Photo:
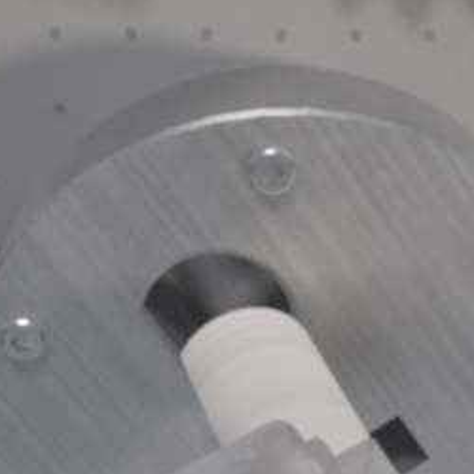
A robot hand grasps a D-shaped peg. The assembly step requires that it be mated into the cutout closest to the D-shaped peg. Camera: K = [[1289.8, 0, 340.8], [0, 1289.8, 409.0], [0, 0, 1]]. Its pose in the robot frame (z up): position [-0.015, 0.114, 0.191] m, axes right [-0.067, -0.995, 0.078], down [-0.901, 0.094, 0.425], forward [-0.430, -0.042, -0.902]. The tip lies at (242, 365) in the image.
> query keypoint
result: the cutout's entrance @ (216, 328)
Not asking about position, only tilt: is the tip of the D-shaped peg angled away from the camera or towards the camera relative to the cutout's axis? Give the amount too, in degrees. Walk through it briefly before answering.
Tip at (242, 365)
10 mm back along its center line: (265, 408)
If it were straight, that would be at (243, 397)
The difference has a component of 13.4 px away from the camera
At about 7.35 px/mm, that's 13.4 / 7.35 = 1.8 mm
Its back end leans asin(1.8 / 10) = 10° that way, so its tip points towards the camera
Final answer: 10° towards
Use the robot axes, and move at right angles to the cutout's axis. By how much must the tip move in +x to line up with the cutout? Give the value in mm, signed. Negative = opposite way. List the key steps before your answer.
Move right ≈ -3.4 mm, along [-0.10, -0.99, 0.00]
Move away from the camera ≈ -2.4 mm, along [-0.99, 0.10, 0.00]
x: -3.4 × -0.1 + -2.4 × -0.99 = 2.7 mm
Final answer: 2.7
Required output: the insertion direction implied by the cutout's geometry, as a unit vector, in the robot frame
[0.00, 0.00, -1.00]
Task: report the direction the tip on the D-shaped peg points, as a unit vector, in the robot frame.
[0.21, 0.25, -0.94]
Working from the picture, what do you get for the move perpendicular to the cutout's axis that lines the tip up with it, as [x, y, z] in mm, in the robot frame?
[2.7, 3.2, 0.0]
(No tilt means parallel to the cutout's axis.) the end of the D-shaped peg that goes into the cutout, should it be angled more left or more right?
right
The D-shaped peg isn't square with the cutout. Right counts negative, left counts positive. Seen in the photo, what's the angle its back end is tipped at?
-16°
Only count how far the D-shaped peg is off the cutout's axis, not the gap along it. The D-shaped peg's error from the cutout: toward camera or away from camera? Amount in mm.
Away from camera, 2.4 mm.
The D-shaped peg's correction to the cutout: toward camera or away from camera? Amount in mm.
Toward camera, 2.4 mm.
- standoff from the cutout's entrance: 7.0 mm
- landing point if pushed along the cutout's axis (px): (242, 344)
